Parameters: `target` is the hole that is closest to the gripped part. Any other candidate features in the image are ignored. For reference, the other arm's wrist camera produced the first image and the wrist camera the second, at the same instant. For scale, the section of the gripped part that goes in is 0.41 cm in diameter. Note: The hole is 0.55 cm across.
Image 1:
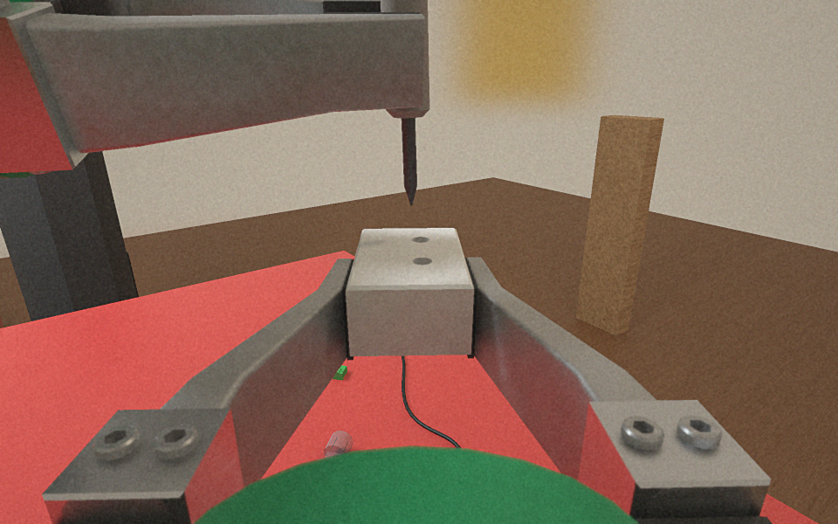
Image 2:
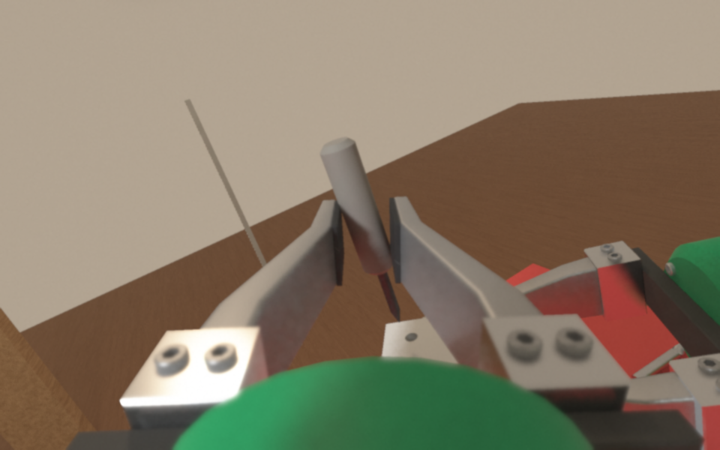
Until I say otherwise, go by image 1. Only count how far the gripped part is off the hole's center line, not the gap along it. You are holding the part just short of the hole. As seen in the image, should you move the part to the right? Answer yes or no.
Yes
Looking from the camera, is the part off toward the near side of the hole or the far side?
Far side
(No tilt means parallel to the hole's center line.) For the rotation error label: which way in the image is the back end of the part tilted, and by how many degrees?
Left, 2°
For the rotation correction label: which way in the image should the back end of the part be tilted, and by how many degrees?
Right, 2°
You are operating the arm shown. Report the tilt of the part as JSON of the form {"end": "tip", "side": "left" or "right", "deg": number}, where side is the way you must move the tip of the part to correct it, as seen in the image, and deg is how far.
{"end": "tip", "side": "left", "deg": 2}
